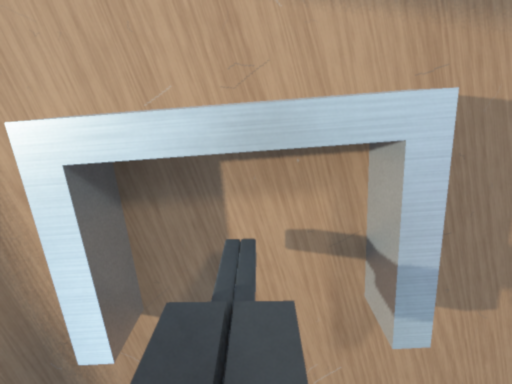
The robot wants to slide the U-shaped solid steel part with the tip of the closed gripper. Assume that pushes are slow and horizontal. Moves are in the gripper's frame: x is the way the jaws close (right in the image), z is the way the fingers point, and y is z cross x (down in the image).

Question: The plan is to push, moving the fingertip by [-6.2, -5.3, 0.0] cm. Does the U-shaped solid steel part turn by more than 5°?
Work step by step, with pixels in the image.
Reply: The push goes from [241, 248] to [72, 123].
In the image, it goes mostly left.
The center of mass is at [239, 192].
The push's line passes below the center of mass.
Pushing left, below the center of mass, turns it clockwise.
Answer: Yes

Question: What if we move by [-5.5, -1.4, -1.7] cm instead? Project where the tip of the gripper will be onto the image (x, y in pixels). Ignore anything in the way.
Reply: [84, 237]

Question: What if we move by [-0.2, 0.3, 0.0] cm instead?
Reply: [236, 253]
